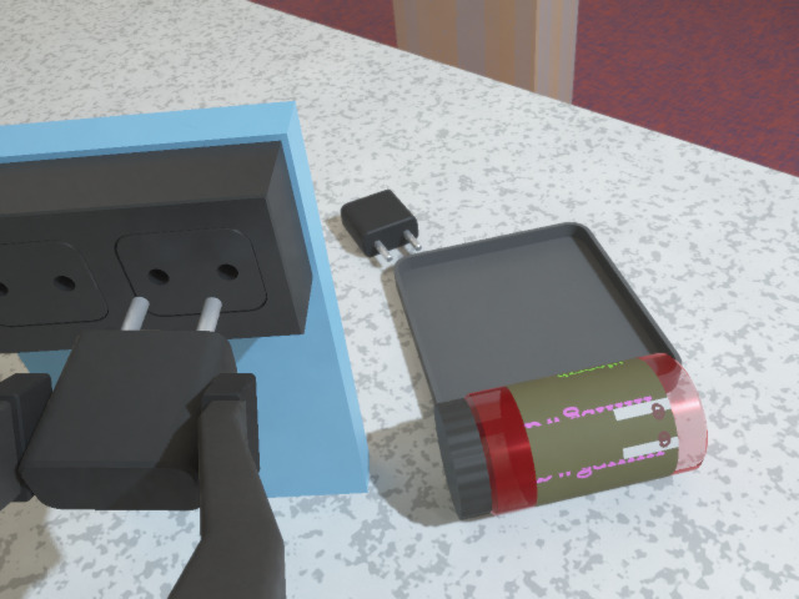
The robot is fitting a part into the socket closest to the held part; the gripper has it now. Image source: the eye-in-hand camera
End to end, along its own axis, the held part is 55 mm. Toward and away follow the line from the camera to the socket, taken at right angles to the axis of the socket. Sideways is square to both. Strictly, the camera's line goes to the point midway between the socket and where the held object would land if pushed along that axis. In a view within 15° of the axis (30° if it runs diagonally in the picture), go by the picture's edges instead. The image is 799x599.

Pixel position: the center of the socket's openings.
[192, 274]

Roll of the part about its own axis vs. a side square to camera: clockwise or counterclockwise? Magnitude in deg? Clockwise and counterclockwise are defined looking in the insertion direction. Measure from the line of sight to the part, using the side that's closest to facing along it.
counterclockwise, 24.9°

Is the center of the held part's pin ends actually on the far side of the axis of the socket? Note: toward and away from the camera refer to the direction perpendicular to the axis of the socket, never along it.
yes

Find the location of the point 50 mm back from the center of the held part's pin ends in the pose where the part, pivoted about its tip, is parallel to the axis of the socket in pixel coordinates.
[119, 461]

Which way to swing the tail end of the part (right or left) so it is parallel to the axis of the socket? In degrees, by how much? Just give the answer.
left, 0.8°

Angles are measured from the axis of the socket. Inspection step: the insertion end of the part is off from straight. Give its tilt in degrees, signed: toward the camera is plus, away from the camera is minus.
2.9°

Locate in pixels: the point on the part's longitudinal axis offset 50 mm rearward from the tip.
[121, 468]

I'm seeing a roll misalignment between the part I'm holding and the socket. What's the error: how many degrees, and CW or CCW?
5.2° CW

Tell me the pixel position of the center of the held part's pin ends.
[177, 301]

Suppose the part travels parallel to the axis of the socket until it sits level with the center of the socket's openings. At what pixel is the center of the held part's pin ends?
[184, 280]

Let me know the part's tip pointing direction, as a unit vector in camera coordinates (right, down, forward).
[0.01, -0.70, 0.71]

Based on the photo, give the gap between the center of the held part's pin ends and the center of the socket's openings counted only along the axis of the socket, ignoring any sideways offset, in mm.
8.5 mm
